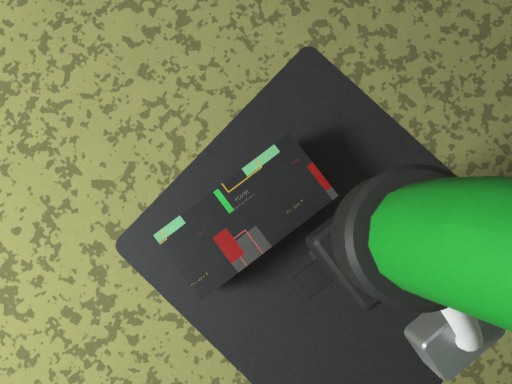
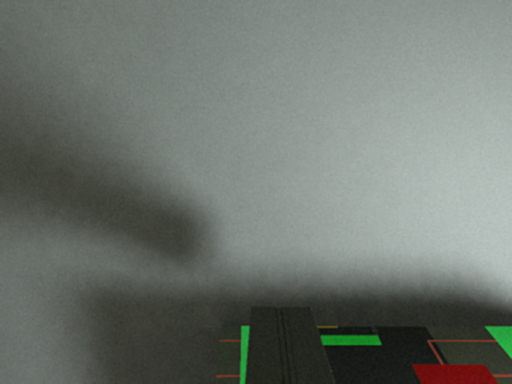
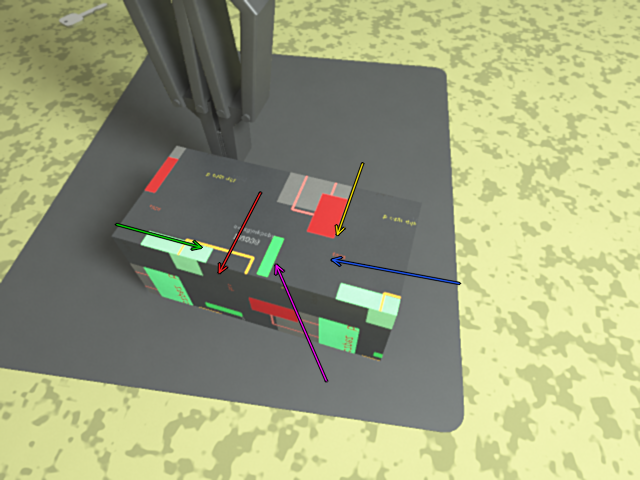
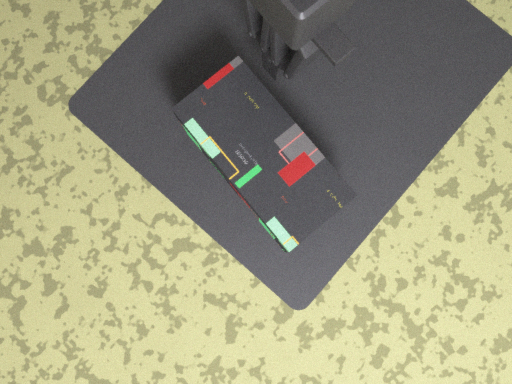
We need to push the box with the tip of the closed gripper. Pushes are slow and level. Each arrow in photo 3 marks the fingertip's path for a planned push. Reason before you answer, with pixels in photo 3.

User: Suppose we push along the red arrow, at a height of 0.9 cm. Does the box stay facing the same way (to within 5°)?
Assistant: Center of mass: (275, 250)
Path: (260, 192) to (219, 272)
Looking along the push, its line passes 3.4 cm right of the center of mass.
Pushing on the right turns it counterclockwise.
Answer: No
